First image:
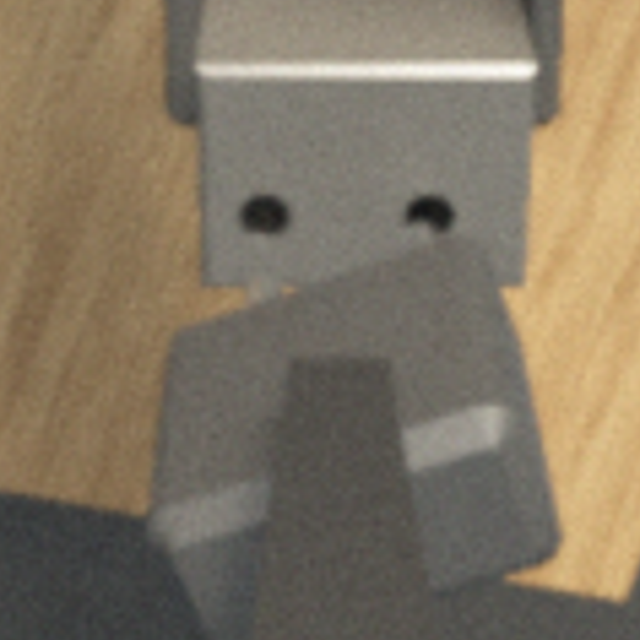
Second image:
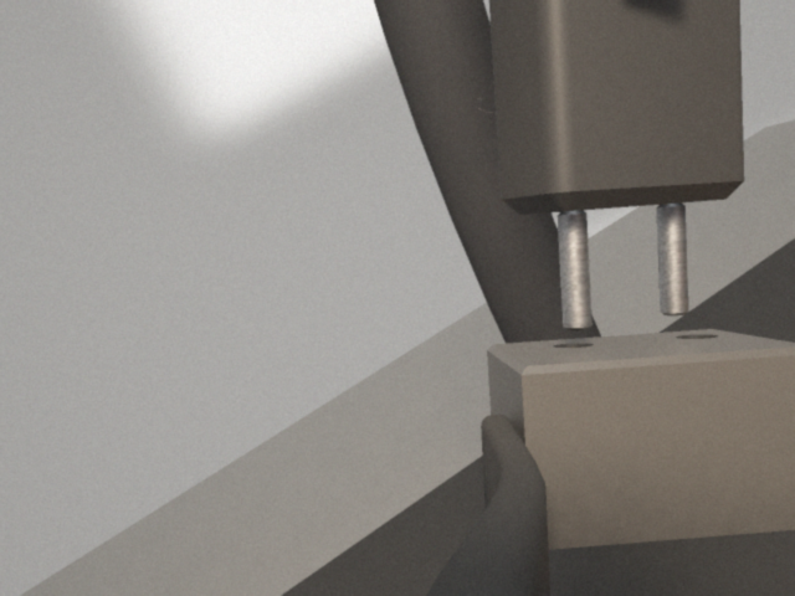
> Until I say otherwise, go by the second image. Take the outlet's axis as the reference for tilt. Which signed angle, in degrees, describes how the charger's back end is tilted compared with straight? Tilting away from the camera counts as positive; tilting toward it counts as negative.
-4°
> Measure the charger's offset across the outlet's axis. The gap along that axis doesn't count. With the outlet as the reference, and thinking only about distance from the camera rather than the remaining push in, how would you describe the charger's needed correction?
Closer to the camera
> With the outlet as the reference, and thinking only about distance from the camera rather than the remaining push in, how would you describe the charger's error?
Further from the camera than the target
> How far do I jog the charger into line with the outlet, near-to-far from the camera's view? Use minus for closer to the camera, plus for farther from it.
-5 mm
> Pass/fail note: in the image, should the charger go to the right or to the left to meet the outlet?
To the right
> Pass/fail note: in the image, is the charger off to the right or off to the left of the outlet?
Off to the left
